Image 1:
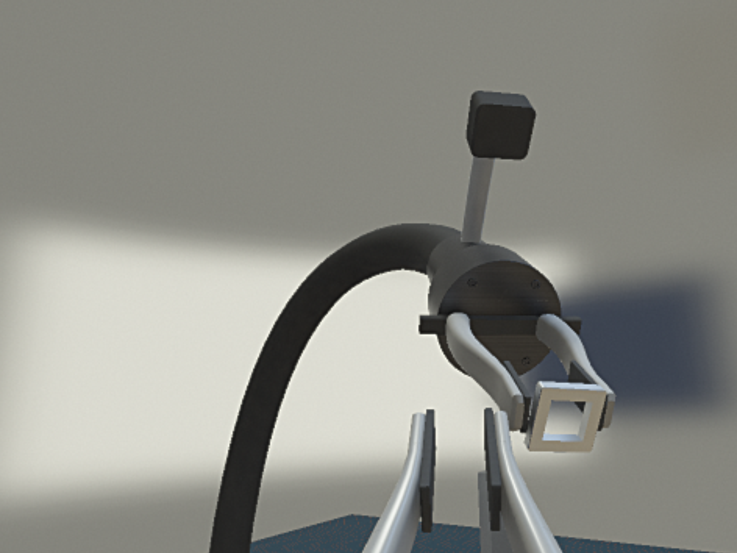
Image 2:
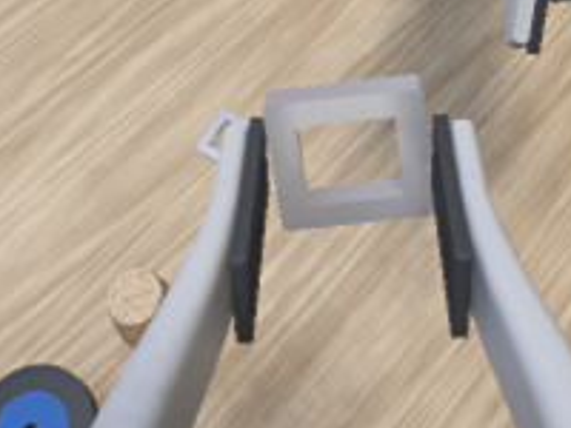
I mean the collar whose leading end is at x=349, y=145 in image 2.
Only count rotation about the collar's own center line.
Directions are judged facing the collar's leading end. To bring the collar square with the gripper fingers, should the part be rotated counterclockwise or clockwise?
counterclockwise
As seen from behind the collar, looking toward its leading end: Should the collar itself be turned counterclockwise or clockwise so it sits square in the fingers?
clockwise
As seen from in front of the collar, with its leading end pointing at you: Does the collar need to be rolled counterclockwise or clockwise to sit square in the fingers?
counterclockwise
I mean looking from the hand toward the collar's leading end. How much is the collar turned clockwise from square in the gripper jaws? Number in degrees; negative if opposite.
-5
